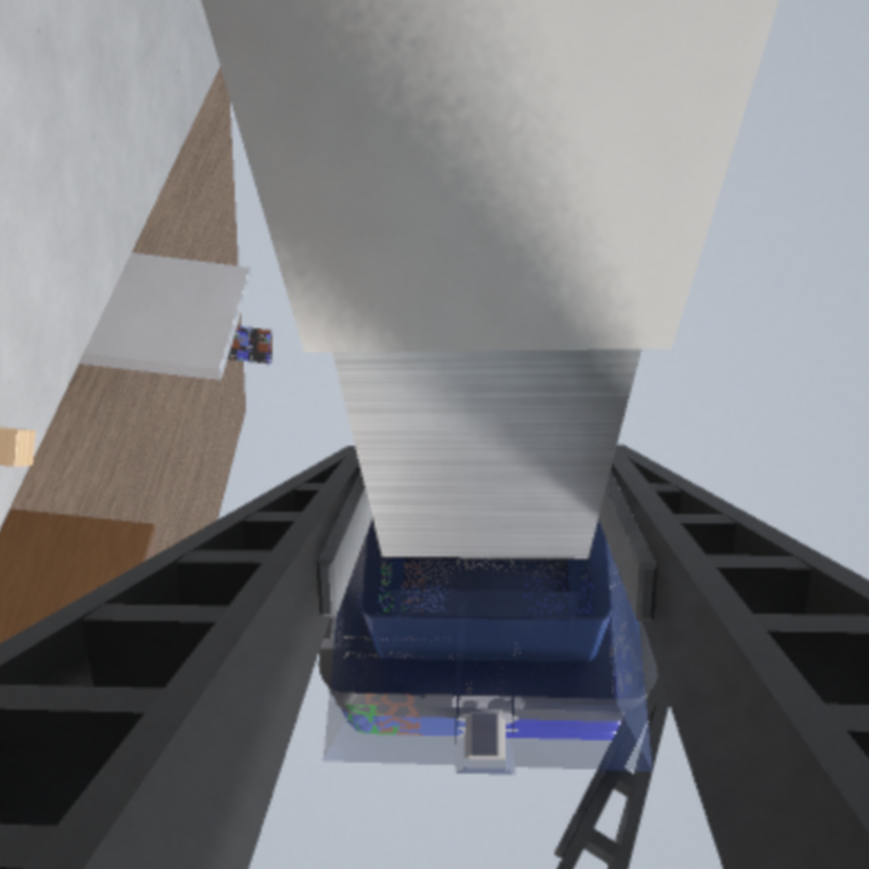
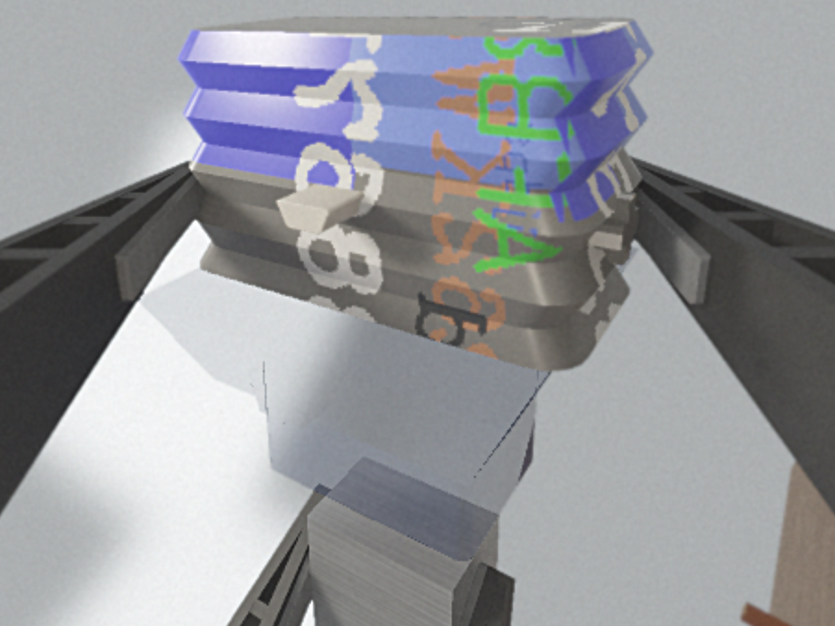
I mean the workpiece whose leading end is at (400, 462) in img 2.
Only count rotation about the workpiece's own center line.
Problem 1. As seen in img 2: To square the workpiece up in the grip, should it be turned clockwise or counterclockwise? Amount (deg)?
30° counterclockwise
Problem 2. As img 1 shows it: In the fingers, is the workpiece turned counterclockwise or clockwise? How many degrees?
30° counterclockwise
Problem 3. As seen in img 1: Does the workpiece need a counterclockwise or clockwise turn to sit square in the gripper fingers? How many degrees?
30° clockwise
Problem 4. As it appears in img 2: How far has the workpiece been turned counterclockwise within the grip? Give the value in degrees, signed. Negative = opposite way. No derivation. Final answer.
-30
